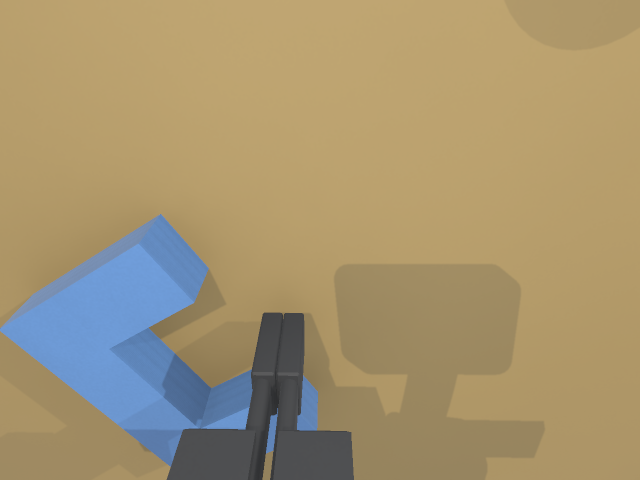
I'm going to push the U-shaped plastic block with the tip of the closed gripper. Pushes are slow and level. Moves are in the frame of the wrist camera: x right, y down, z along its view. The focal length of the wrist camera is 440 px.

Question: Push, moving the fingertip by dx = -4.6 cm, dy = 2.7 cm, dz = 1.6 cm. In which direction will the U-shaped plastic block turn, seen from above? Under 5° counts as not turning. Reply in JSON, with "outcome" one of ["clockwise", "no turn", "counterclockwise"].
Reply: {"outcome": "clockwise"}

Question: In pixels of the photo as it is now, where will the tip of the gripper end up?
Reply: [138, 410]

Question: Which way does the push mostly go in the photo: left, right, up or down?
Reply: left
